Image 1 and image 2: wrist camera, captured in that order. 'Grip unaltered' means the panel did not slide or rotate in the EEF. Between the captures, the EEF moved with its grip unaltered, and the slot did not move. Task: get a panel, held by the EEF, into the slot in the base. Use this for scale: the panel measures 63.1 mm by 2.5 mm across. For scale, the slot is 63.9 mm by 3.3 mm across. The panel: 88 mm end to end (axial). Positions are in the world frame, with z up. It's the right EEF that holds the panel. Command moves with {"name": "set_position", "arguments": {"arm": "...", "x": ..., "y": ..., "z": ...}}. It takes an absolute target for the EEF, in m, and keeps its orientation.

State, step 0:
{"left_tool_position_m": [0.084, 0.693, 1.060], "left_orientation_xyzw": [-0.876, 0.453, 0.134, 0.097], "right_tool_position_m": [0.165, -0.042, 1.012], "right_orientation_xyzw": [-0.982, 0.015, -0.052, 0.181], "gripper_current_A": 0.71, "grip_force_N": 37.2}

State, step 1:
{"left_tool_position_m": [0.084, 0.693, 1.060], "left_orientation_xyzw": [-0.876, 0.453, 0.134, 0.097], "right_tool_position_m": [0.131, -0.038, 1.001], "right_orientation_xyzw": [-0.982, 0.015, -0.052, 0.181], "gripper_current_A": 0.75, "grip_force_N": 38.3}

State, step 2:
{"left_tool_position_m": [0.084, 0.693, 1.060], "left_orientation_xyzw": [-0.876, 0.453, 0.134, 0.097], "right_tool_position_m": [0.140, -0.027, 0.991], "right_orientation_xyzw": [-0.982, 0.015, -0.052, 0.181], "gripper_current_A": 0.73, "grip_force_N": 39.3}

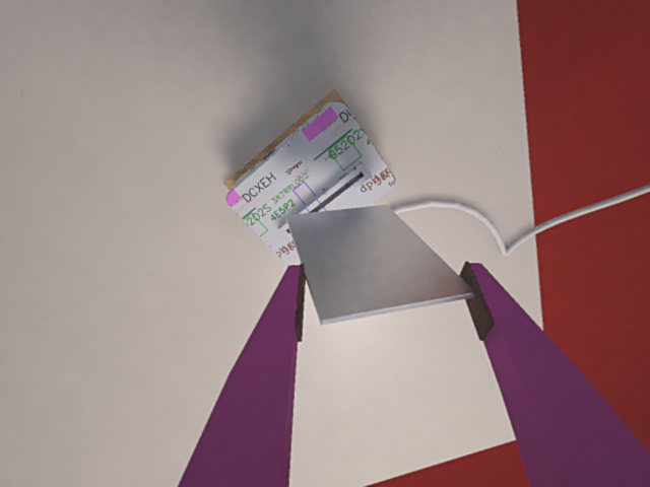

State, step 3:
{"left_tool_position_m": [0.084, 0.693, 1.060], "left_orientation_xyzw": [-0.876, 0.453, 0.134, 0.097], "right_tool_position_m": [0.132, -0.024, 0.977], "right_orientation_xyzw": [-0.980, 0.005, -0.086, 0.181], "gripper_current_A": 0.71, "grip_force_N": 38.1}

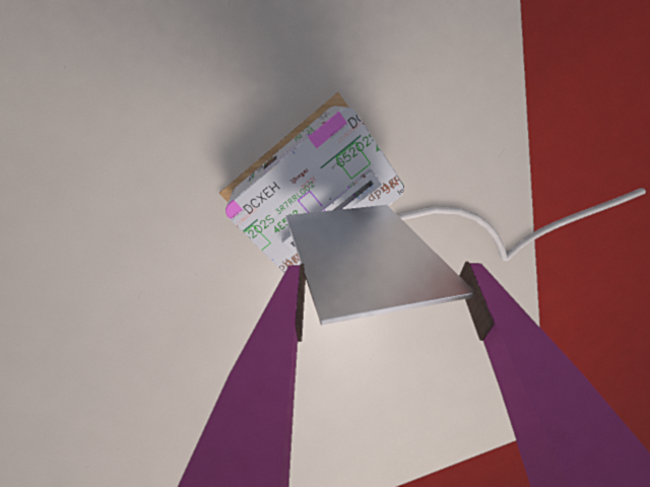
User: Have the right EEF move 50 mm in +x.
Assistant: {"name": "set_position", "arguments": {"arm": "right", "x": 0.182, "y": -0.024, "z": 0.977}}
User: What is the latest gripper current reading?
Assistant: 0.71 A
